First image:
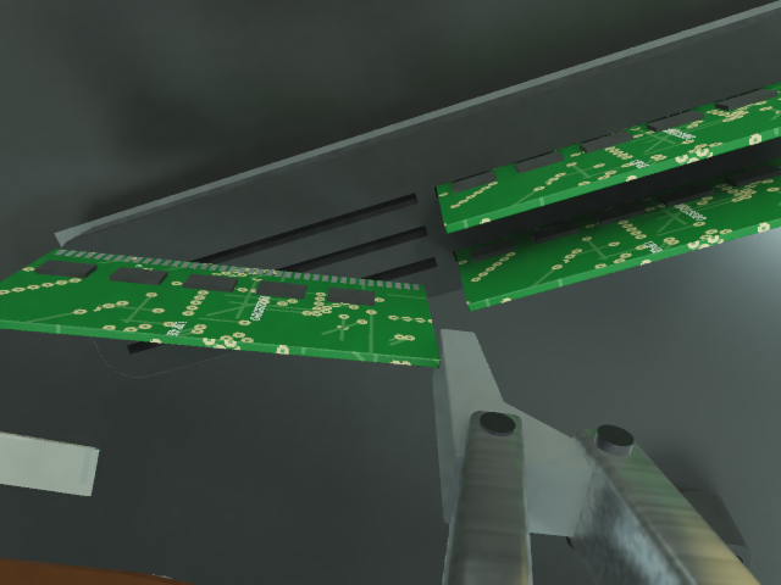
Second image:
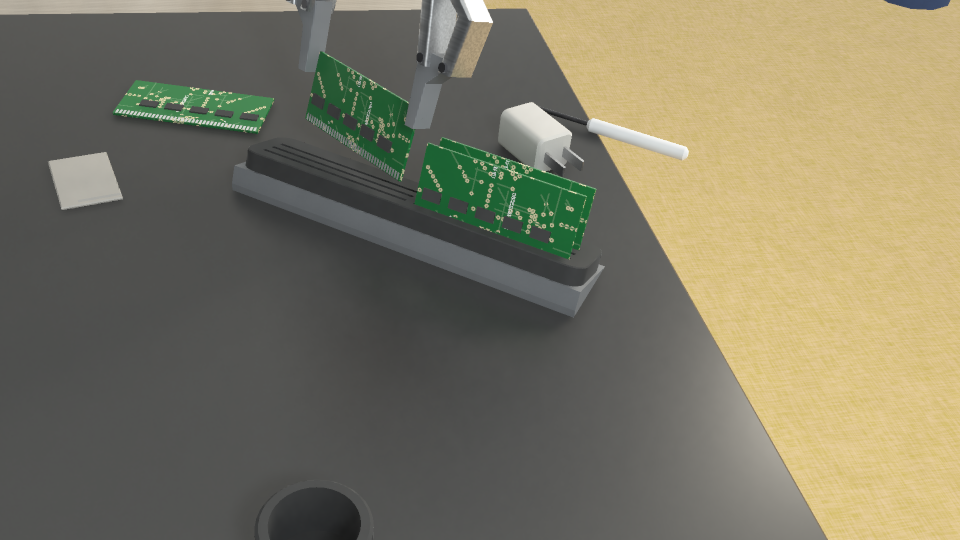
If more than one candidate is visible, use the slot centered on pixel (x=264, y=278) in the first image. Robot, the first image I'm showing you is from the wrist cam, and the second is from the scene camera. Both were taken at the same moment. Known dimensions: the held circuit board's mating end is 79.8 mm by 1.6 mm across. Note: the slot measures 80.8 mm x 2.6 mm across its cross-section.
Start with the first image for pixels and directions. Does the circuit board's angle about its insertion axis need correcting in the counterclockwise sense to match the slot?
Yes.
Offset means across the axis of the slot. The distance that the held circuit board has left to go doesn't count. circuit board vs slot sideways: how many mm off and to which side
1.9 mm, left
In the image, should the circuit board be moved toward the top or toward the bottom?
Bottom
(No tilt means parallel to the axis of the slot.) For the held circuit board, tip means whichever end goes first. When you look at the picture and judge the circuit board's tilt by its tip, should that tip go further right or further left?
The tip should go further right.
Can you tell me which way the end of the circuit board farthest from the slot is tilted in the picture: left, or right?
Right
